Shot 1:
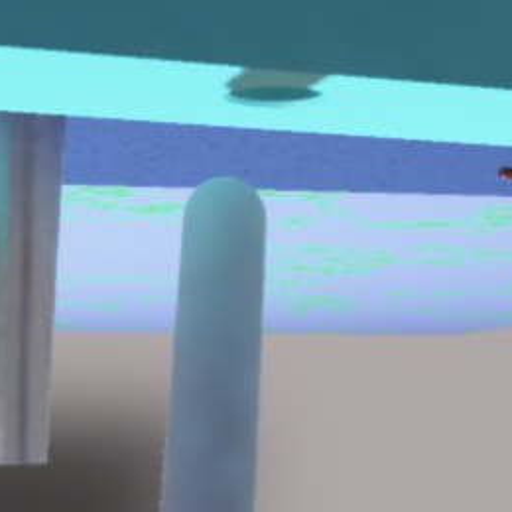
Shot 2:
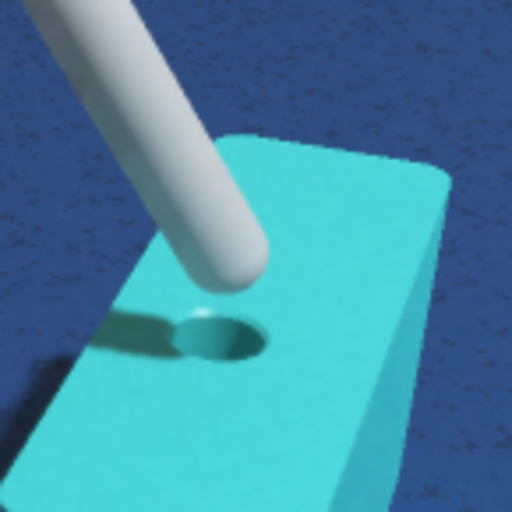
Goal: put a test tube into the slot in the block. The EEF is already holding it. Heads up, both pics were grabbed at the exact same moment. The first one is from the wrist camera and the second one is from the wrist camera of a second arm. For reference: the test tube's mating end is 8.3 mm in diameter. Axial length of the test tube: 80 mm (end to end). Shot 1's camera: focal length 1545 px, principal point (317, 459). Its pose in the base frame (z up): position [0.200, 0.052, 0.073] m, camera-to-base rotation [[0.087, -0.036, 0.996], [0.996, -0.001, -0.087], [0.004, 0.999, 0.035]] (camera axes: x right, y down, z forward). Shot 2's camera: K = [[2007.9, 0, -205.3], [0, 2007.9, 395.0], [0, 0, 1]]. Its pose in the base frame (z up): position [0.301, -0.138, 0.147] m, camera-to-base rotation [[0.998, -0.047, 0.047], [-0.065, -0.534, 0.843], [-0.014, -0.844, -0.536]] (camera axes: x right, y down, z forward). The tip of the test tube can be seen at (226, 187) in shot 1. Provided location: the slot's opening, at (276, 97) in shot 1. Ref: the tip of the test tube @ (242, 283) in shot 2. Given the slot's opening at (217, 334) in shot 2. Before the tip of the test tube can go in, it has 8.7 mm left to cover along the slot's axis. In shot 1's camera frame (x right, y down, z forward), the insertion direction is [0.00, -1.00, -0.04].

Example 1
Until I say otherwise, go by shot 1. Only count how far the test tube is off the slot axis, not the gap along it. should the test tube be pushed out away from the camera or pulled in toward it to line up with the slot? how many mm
pulled in toward the camera, 1 mm
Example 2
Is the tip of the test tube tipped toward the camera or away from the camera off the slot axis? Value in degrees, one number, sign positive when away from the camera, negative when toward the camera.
32
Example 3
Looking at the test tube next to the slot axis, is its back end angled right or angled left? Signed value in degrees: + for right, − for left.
-2
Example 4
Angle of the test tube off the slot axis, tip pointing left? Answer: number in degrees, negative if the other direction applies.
-2
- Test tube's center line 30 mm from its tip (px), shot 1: (211, 446)
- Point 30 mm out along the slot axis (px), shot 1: (277, 400)
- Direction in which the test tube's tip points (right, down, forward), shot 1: [0.02, -0.87, 0.49]
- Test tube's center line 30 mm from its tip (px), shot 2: (99, 41)
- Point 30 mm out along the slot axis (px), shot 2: (248, 59)
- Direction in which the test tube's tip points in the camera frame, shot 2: [0.54, 0.71, 0.46]
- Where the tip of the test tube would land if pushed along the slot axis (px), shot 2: (233, 360)
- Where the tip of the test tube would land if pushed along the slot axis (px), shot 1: (226, 99)
